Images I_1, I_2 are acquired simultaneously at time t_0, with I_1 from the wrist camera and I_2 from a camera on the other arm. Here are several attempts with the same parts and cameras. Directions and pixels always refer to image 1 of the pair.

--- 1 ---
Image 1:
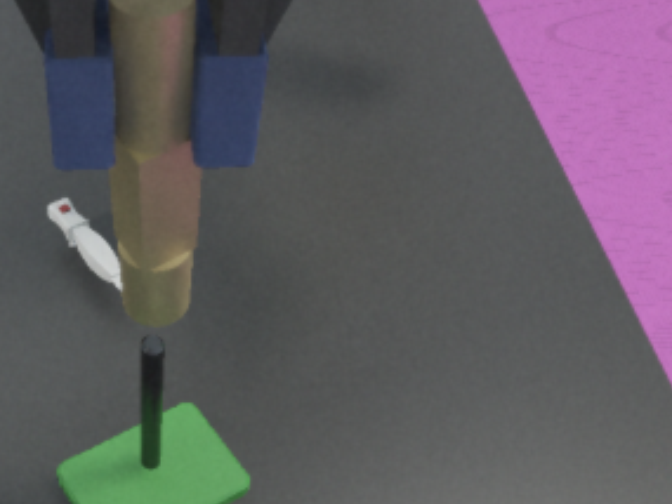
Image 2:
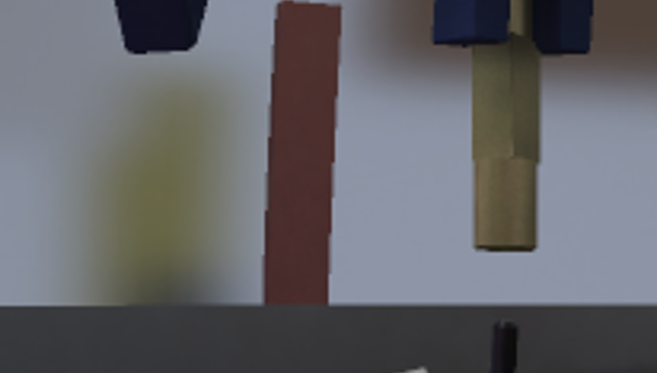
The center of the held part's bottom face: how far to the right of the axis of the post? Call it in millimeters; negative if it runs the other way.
0.6

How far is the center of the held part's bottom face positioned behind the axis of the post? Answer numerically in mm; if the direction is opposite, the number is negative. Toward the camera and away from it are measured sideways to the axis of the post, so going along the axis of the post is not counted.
-1.0

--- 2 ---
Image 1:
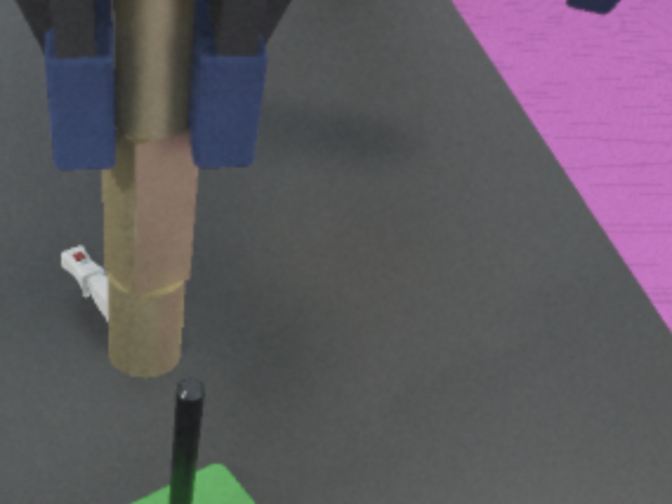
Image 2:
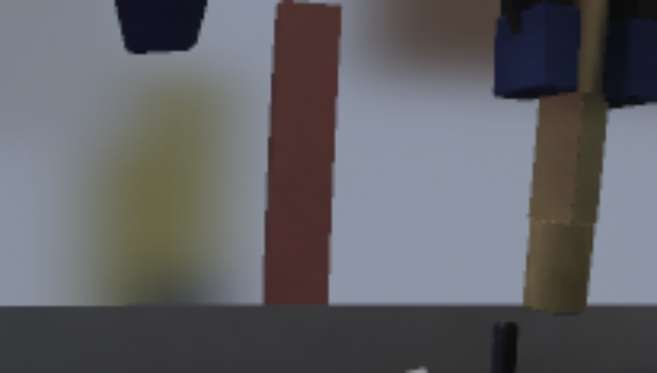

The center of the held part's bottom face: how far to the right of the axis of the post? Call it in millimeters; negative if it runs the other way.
-8.7

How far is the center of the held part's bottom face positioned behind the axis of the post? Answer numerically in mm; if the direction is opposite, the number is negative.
3.9
